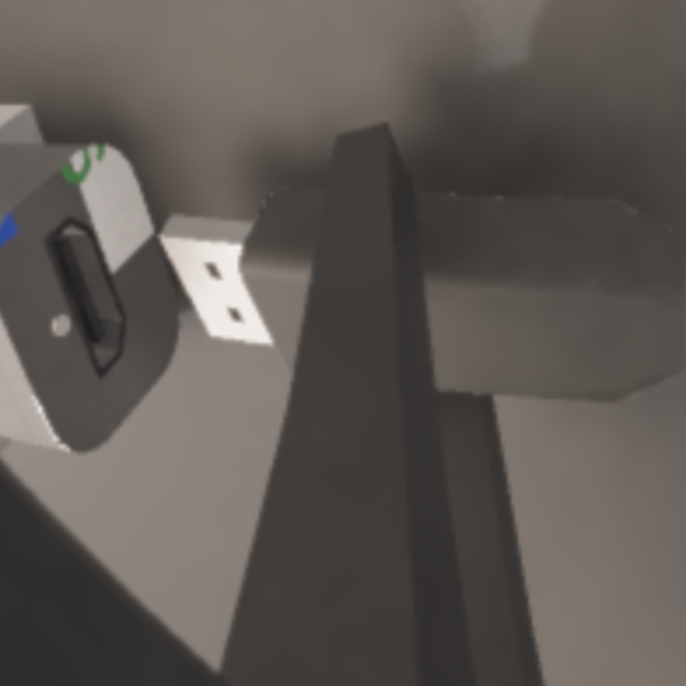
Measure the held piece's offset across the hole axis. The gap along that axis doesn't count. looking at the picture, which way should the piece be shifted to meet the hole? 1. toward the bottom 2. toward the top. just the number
1
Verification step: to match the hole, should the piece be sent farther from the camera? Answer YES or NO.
NO
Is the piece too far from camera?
Yes
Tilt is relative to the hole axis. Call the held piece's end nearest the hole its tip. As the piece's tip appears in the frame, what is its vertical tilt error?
Tip tilted up
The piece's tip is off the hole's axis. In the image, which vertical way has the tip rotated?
Up
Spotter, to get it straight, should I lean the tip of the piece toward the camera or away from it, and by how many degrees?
Away from the camera, 3°
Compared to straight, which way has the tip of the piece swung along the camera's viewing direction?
Toward the camera
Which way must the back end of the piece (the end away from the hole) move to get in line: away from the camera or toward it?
Toward it
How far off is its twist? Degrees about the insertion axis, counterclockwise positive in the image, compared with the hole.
+15
